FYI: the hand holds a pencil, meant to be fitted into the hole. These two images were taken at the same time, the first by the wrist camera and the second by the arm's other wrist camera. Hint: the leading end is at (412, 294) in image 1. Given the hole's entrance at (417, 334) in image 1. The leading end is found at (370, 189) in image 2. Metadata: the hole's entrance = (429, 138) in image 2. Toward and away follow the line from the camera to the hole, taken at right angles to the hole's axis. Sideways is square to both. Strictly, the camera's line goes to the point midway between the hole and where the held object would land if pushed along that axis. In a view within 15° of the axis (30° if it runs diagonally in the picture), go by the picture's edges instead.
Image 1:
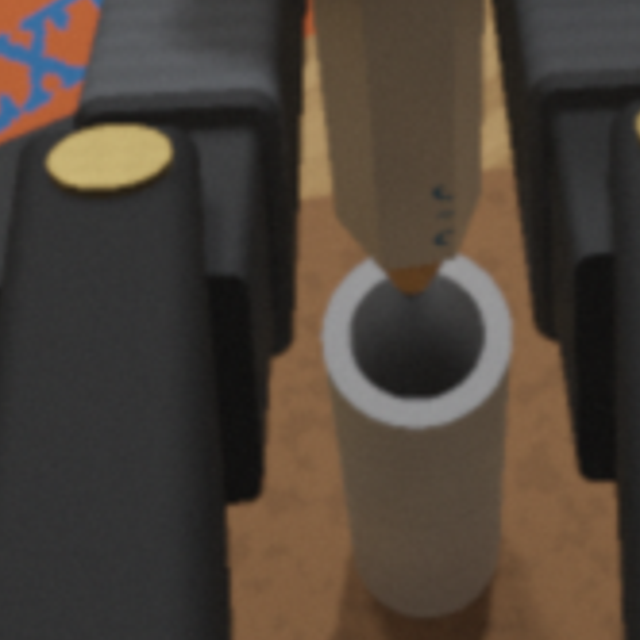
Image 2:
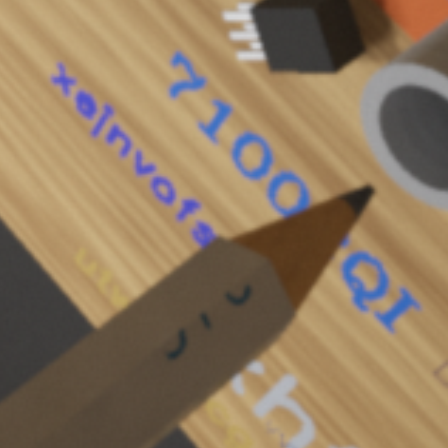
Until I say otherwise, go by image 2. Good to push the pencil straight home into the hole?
Yes. It's lined up and straight, so slide it straight in.
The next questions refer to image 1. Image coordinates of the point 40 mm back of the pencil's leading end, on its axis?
(402, 69)
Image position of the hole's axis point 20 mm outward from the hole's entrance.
(413, 241)
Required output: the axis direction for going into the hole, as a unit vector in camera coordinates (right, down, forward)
[-0.01, 0.55, 0.84]
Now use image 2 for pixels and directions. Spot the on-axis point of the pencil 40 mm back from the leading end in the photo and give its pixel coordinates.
(65, 435)
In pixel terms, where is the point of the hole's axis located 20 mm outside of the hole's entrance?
(296, 245)
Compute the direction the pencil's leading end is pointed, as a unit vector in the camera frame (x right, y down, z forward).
[0.74, -0.43, 0.51]
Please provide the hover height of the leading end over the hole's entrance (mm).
9.4 mm
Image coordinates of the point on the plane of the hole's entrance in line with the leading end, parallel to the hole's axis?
(431, 140)
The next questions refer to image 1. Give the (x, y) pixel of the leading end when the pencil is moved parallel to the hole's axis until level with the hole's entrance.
(414, 335)
